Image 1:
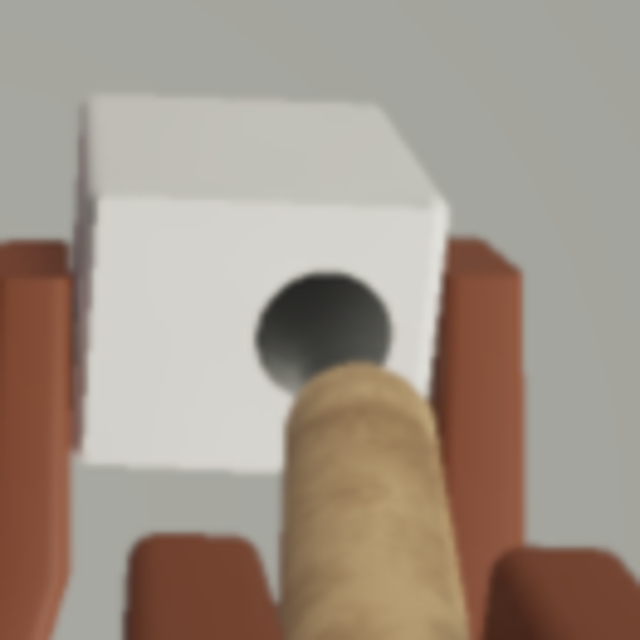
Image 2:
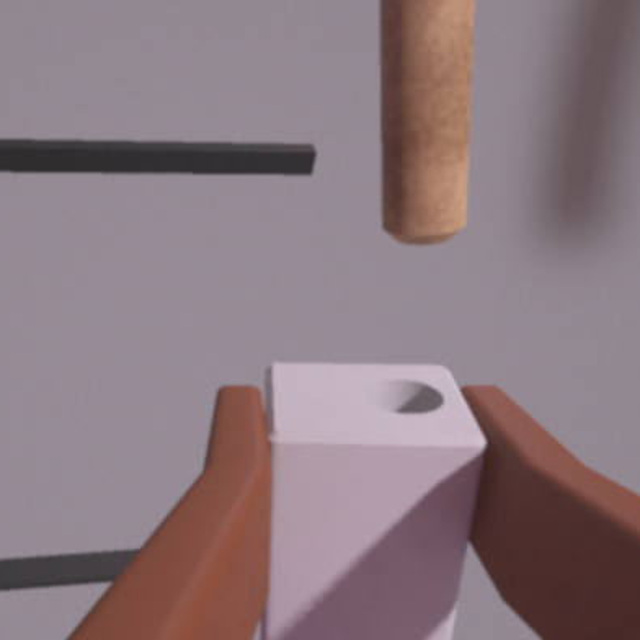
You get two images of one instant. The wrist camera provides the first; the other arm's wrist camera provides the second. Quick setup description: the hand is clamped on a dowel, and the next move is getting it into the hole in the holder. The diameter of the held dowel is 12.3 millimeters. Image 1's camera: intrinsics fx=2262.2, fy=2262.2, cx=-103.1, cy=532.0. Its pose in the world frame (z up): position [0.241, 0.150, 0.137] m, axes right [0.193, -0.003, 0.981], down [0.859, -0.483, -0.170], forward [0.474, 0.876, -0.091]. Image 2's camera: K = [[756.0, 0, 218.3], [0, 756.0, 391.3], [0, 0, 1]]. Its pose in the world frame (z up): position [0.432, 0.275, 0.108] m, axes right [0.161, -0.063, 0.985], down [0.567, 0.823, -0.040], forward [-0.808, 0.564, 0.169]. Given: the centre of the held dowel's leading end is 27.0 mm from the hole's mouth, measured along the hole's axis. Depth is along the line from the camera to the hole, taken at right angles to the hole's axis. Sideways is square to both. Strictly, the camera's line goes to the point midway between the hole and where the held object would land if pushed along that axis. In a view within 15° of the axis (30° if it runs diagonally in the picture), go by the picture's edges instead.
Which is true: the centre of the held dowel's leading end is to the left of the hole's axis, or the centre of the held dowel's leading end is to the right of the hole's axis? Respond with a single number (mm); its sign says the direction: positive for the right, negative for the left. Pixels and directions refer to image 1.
0.0
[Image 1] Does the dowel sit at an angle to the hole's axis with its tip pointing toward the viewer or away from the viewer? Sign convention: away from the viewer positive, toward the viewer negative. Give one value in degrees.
3
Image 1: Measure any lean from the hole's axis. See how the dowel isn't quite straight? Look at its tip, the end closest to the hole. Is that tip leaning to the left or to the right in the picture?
Right
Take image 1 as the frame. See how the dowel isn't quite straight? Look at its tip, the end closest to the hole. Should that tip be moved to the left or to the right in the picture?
Left
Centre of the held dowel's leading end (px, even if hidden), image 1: [358, 427]
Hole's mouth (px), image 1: [323, 337]
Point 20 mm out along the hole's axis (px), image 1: [348, 402]
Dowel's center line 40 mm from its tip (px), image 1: [369, 609]
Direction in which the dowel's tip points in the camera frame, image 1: [0.17, -0.35, 0.92]
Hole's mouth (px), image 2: [404, 395]
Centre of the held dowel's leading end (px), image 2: [423, 237]
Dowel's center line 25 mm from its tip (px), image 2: [425, 59]
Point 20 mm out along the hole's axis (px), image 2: [417, 281]
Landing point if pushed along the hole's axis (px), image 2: [404, 395]
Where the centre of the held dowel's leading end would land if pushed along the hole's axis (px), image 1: [323, 337]
